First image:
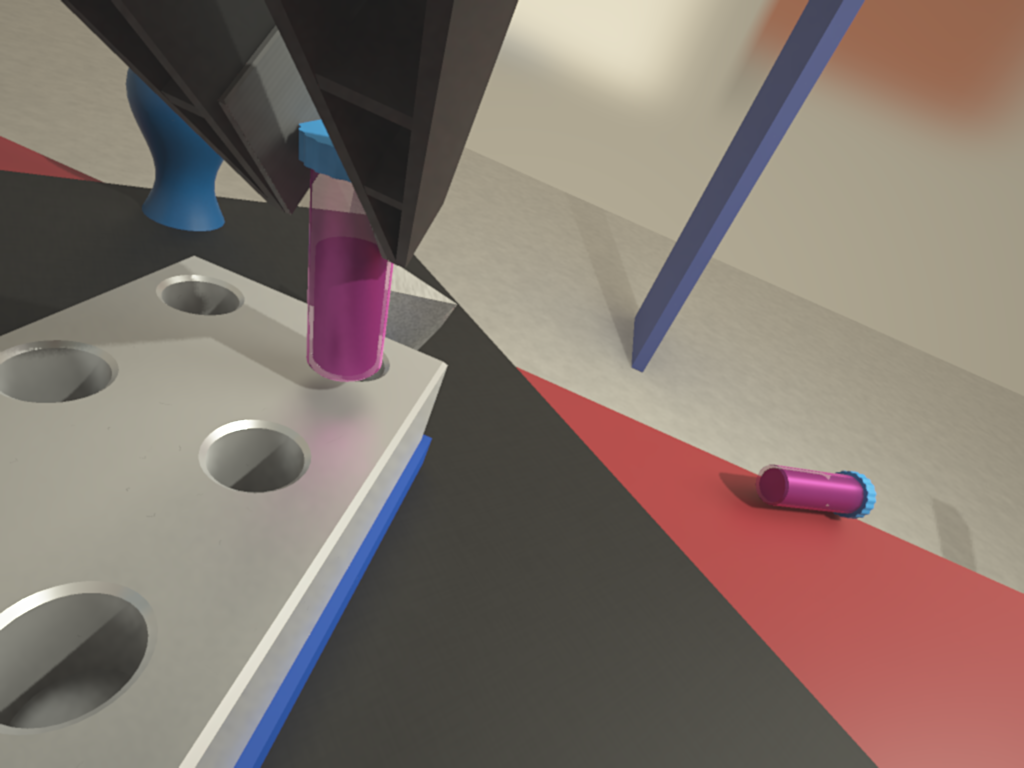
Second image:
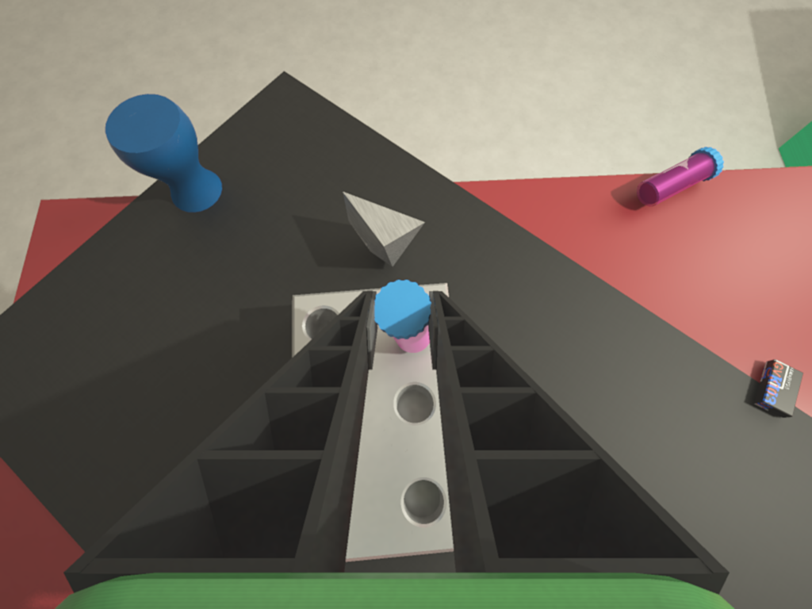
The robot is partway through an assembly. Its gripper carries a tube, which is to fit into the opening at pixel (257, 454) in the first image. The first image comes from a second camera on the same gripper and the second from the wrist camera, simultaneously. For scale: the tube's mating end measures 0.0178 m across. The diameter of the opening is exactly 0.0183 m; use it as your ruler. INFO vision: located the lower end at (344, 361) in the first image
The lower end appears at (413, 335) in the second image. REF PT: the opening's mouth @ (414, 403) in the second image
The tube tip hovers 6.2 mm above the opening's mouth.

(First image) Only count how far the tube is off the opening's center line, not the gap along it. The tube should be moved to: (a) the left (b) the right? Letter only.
a
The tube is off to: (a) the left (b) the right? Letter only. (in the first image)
b
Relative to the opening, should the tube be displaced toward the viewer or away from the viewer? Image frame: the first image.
Toward the viewer
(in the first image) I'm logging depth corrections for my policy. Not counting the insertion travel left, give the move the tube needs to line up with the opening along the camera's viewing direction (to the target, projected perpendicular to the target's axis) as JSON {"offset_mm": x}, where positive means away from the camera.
{"offset_mm": -29}
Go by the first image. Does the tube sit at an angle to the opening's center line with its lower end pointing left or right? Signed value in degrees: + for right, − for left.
+7
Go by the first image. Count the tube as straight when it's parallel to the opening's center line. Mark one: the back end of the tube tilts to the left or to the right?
left
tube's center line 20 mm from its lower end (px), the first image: (349, 290)
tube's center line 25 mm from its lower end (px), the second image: (408, 324)
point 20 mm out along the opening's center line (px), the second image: (415, 398)
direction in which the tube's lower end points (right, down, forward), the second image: [0.10, 0.26, 0.96]
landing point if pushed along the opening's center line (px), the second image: (413, 338)
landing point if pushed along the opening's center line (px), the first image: (340, 381)
